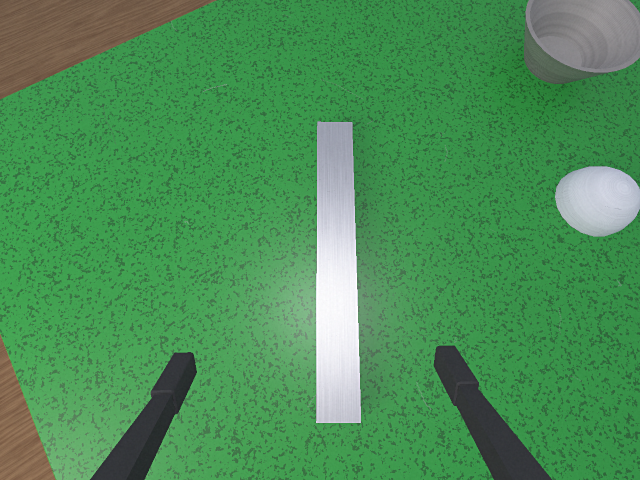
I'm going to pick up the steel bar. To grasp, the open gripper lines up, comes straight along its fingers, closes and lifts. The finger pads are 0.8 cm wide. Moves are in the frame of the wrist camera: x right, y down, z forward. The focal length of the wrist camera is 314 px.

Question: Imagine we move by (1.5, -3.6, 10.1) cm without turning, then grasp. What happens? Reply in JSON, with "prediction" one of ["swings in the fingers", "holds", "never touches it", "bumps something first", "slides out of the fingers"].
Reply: {"prediction": "holds"}
